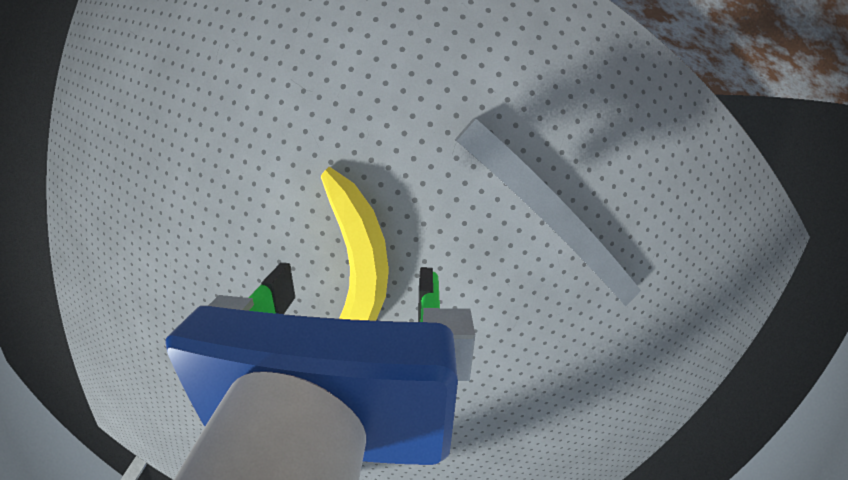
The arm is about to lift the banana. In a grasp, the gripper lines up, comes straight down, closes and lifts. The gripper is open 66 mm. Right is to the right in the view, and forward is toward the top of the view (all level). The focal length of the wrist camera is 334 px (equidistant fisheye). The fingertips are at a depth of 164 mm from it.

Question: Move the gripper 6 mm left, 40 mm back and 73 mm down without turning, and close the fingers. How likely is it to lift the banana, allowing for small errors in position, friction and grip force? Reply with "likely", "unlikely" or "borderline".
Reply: borderline

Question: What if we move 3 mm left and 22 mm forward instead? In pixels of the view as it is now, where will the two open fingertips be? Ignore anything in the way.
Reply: [282, 241] and [413, 244]

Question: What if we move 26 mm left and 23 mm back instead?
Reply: [259, 314] and [370, 323]
